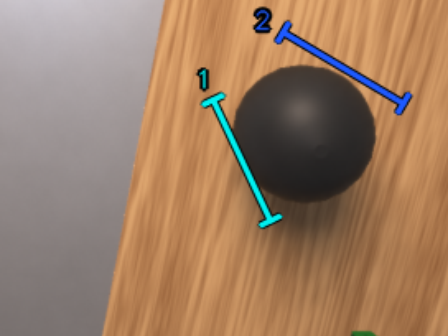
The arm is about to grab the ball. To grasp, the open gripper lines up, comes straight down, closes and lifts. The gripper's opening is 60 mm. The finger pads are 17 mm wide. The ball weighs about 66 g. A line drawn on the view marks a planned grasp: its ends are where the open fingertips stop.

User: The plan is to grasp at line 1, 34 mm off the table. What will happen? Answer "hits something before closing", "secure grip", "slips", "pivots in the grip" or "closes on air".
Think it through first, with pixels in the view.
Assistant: Open fingertips: (213, 99) and (270, 220)
Way in: clear.
The fingers overlap it by 18 mm from their tips.
They meet a corner or a slope.
That's too steep for friction to hold.
Answer: slips
